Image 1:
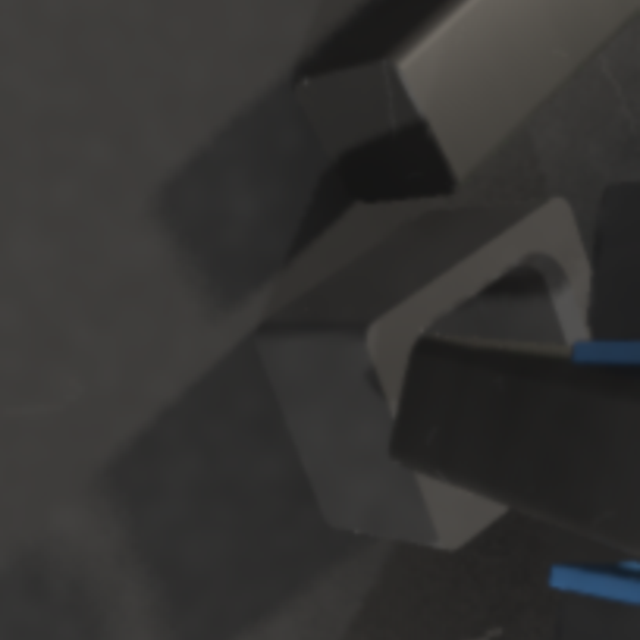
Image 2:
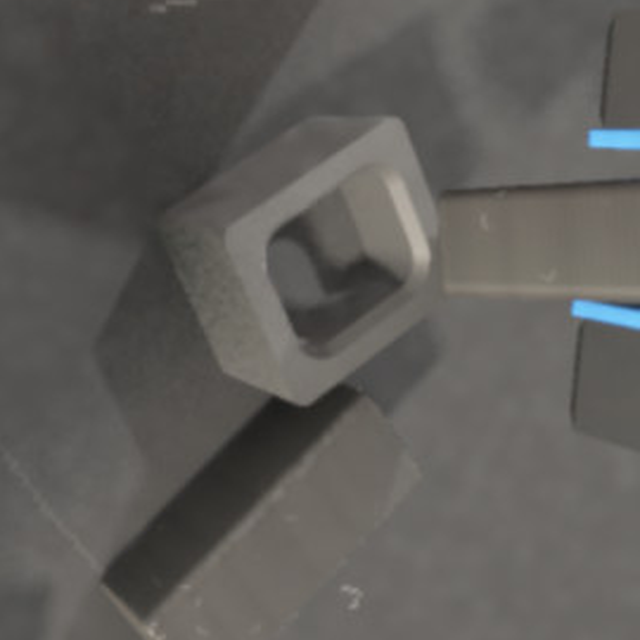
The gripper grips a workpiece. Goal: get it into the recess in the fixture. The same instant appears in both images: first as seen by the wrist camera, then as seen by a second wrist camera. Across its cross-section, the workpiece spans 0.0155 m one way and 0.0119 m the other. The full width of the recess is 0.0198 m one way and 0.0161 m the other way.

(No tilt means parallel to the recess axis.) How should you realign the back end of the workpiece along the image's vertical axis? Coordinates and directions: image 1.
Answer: Tilt it up
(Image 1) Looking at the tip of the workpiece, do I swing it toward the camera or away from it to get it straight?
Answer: Toward
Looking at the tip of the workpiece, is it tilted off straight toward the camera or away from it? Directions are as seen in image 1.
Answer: Away
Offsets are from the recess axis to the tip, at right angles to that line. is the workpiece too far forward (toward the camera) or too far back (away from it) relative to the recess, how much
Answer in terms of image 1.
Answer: too far forward, 11.5 mm
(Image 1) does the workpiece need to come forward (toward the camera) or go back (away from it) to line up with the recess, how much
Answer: back, 11.5 mm
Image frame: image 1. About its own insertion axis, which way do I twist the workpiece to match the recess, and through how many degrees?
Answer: Counterclockwise, through 32.0 degrees.
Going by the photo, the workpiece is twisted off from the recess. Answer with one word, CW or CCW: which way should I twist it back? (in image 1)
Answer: CCW
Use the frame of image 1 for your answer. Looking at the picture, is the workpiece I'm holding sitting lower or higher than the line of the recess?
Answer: lower
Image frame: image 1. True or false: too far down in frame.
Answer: True
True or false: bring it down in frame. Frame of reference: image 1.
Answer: False
